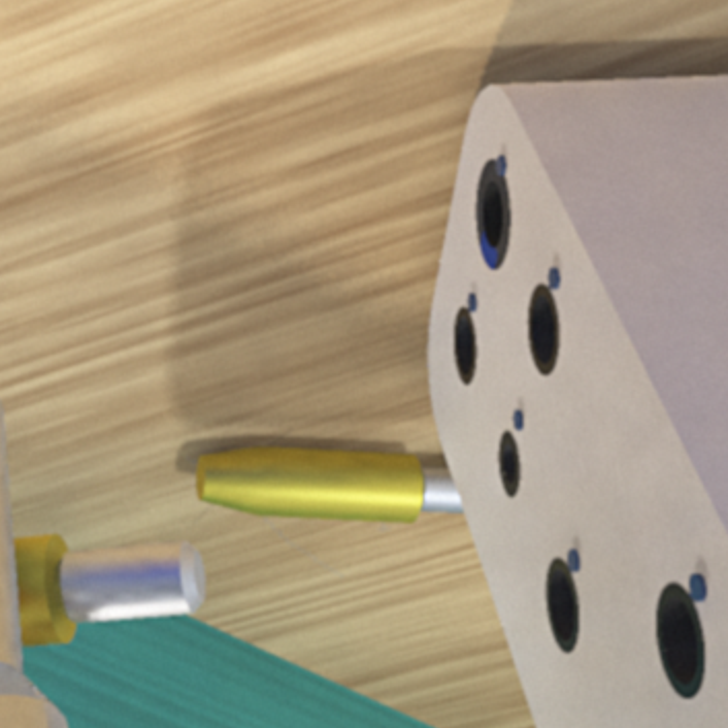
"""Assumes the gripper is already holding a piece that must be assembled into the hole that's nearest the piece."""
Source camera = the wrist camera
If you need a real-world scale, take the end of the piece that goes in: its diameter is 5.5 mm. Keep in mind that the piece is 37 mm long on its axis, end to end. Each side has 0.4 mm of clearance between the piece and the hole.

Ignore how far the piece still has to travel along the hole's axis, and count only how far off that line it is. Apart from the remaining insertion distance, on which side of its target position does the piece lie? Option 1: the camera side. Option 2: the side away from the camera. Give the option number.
2
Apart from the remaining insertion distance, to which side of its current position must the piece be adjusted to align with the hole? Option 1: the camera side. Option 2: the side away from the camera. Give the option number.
1
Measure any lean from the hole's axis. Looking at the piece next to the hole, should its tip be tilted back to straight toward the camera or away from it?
Its tip should be tilted back away from the camera.
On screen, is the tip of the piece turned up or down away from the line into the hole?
up
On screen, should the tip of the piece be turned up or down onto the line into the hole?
down
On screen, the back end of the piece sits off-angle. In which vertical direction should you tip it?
Up
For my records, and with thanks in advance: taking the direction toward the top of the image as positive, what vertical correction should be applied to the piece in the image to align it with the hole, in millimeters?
-5.6 mm
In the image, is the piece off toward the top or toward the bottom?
Top
